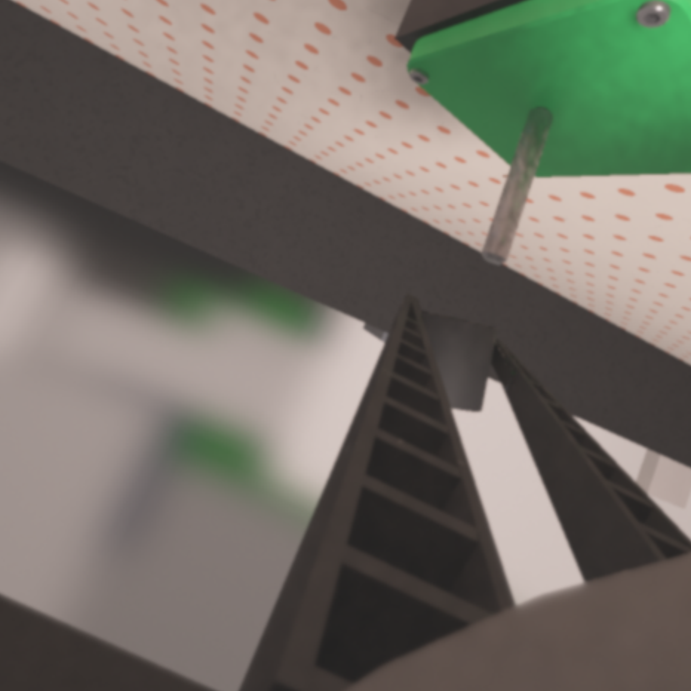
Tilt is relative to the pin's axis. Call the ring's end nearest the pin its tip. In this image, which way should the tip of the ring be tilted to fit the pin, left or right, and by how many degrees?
Right, 7 degrees
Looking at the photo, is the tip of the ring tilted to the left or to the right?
To the left.
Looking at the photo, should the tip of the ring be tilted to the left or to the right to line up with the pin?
To the right.
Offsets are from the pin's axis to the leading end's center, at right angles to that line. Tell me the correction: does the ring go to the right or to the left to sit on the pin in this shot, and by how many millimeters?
To the right, 4.3 millimeters
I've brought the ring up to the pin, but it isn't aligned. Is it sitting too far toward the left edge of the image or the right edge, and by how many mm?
The left edge, 4.3 mm
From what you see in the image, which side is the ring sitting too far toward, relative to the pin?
The left
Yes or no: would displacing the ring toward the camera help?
Yes
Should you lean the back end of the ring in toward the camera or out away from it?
toward
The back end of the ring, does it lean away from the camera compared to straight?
Yes
